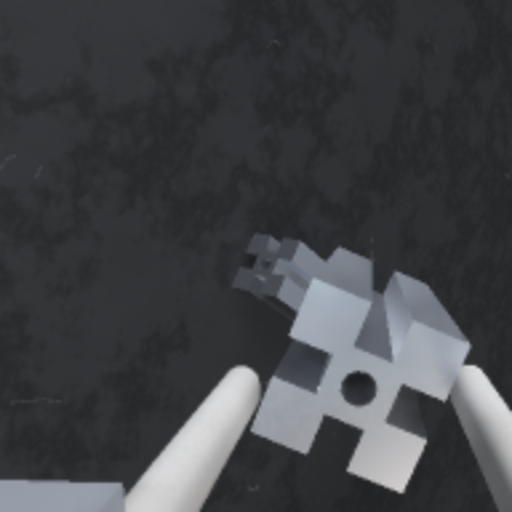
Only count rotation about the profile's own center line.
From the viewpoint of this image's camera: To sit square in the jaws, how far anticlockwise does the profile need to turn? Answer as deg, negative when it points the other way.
+23

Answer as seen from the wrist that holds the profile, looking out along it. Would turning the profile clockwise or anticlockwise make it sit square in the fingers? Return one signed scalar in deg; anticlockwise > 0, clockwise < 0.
+23
